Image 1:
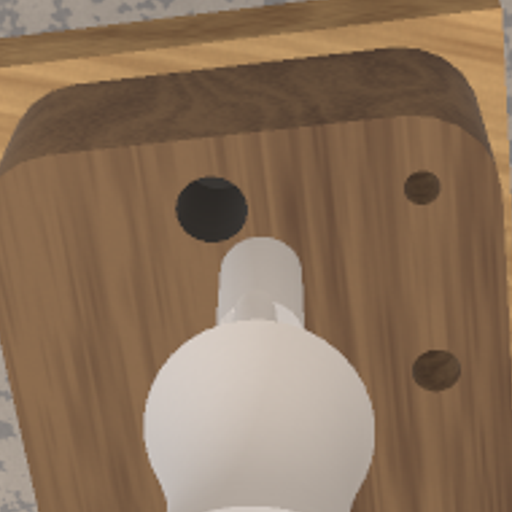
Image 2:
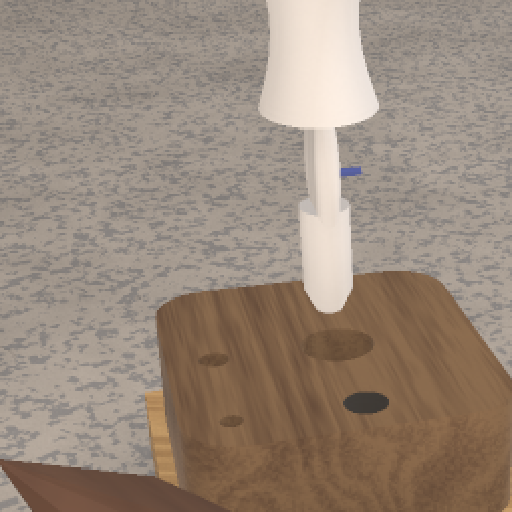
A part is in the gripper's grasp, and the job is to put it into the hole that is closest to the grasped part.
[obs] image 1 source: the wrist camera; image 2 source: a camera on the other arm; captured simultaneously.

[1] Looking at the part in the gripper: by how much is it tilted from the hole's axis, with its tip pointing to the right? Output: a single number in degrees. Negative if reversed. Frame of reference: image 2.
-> 1
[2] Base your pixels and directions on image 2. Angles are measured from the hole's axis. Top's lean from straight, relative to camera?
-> 3° toward the camera.
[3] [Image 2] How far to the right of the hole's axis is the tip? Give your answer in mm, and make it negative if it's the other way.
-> -6
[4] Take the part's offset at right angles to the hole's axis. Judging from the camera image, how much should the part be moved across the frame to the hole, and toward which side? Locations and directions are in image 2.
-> 6 mm toward the right
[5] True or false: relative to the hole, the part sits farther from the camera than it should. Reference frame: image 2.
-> False
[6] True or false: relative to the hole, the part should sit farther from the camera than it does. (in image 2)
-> True
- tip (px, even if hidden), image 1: (261, 259)
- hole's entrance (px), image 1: (211, 209)
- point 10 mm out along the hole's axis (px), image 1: (207, 243)
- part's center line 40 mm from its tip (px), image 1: (258, 440)
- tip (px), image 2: (329, 306)
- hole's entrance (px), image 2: (366, 402)
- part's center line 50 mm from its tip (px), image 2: (315, 41)
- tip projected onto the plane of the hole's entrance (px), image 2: (333, 416)
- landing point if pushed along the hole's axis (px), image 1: (265, 176)
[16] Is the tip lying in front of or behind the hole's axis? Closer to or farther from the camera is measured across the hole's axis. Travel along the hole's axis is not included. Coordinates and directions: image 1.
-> in front
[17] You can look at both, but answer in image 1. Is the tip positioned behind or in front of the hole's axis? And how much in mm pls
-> in front, 5 mm
